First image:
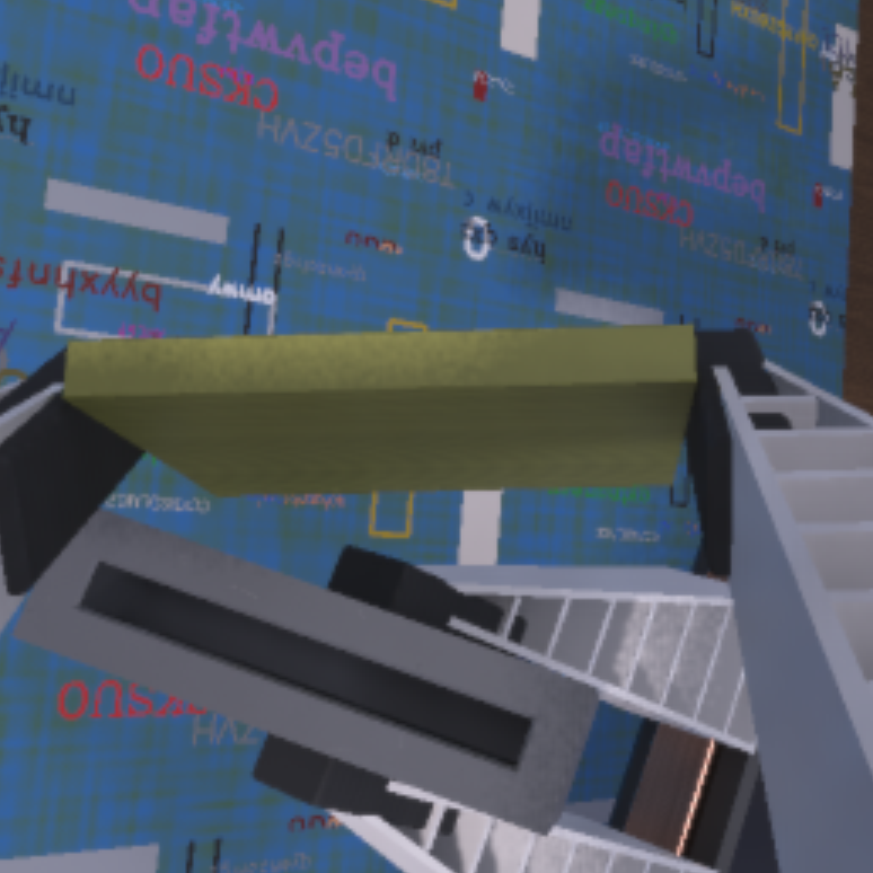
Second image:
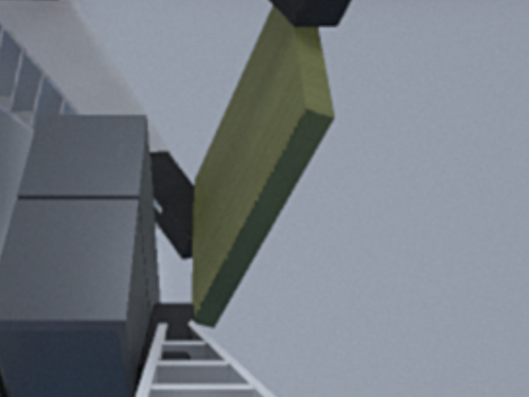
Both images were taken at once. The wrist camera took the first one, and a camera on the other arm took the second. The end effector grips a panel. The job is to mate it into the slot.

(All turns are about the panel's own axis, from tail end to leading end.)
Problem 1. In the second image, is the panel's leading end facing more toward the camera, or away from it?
Toward
